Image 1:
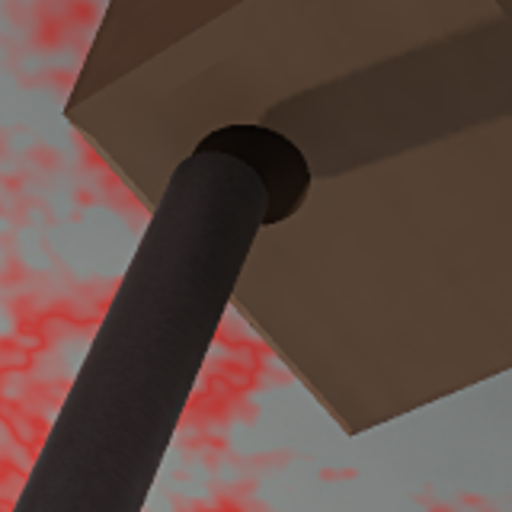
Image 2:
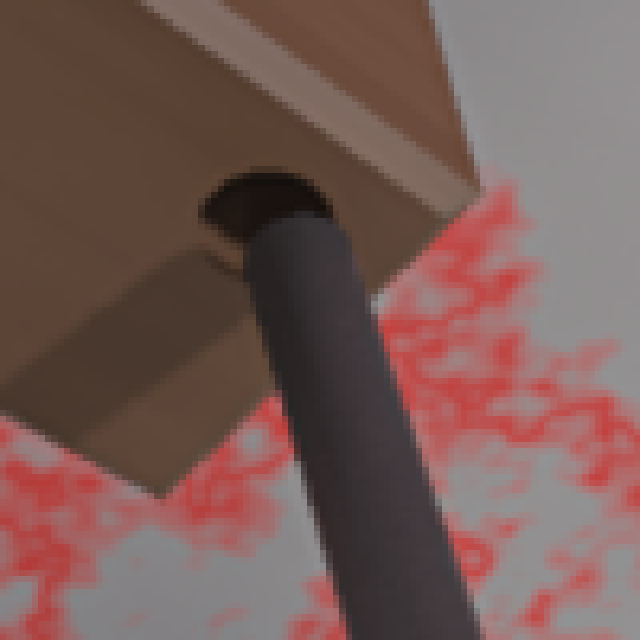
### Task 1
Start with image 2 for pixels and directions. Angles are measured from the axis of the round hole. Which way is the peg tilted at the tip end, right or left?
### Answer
Left
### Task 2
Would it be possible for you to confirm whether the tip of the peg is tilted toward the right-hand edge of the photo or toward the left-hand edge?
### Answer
It is tilted toward the left-hand edge.
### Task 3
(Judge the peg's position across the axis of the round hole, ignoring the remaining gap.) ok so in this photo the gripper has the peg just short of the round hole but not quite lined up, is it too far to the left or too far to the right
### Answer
too far to the right
